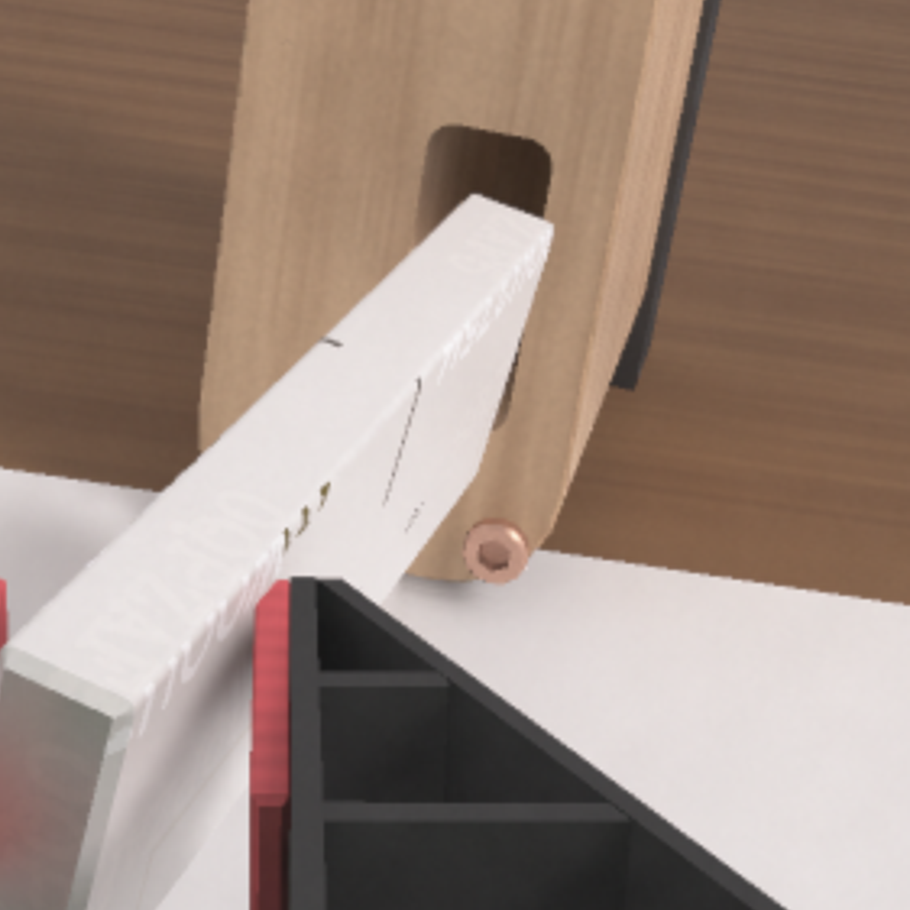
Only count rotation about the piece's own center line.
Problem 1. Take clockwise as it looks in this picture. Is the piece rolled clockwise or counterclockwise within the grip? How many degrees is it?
clockwise, 14°
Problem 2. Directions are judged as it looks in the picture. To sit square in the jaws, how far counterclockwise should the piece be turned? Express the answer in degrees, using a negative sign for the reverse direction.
14
